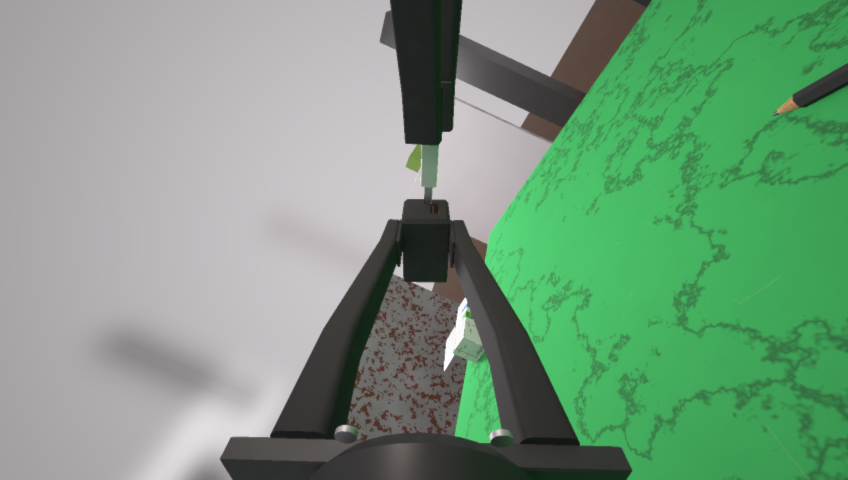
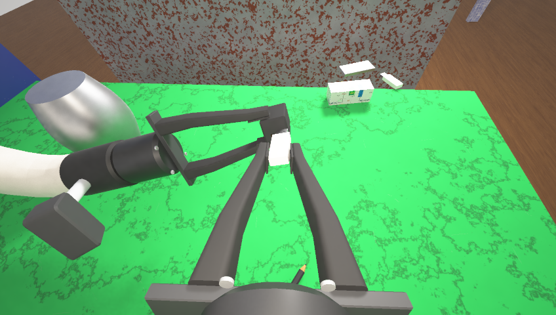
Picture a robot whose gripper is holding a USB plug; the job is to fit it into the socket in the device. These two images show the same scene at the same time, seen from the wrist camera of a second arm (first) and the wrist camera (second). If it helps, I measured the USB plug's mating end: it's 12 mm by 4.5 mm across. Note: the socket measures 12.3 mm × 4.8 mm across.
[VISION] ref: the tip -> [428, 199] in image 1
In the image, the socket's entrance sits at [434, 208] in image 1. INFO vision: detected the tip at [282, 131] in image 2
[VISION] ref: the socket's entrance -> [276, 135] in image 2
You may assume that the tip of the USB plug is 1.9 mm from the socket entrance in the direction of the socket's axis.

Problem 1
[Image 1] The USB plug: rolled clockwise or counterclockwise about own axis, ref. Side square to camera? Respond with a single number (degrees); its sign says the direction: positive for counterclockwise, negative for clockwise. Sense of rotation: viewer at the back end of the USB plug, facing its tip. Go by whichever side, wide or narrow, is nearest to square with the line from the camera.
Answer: -1

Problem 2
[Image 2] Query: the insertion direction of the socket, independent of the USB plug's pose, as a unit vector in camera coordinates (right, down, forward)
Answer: [0.06, -0.55, 0.84]

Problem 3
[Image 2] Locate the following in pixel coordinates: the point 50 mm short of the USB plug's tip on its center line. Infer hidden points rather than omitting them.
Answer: [278, 158]

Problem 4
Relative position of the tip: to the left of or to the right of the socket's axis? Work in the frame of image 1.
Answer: Left

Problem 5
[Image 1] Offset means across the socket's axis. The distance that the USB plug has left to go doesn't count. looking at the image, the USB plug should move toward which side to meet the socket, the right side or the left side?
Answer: the right side

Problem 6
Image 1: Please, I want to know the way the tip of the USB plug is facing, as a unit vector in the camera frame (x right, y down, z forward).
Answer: [-0.02, 0.81, 0.58]

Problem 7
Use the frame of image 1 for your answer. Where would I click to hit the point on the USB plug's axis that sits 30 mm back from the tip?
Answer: [430, 149]

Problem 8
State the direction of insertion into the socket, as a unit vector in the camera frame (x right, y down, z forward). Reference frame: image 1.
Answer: [0.00, 0.83, 0.55]

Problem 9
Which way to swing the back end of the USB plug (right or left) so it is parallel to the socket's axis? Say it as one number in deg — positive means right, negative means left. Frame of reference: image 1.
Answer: -2

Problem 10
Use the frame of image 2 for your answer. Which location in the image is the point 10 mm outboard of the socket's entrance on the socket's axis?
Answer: [276, 139]

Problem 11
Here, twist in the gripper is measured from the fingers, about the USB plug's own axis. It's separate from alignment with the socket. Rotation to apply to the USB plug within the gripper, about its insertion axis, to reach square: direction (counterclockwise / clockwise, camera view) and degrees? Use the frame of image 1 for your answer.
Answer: clockwise, 13°

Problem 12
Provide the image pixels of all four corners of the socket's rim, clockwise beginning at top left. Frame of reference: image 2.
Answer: [270, 134], [281, 131], [282, 135], [271, 138]

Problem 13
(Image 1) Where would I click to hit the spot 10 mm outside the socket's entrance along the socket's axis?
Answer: [435, 192]

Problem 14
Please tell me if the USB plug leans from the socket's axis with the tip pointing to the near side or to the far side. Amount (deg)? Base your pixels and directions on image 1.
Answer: Far side, 2 deg

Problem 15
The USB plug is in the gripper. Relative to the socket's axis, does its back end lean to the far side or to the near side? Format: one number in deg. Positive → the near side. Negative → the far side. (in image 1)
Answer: 2

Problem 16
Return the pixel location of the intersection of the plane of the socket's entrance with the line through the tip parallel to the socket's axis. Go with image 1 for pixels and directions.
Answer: [428, 202]

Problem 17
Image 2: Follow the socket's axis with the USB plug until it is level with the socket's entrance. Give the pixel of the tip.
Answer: [282, 130]

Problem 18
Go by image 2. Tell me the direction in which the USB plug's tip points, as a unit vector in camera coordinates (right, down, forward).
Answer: [0.09, -0.57, 0.81]

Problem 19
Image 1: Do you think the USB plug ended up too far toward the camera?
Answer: No

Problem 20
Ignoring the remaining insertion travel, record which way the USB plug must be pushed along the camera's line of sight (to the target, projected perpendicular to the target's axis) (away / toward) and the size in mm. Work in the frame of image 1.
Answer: Toward, 7.3 mm
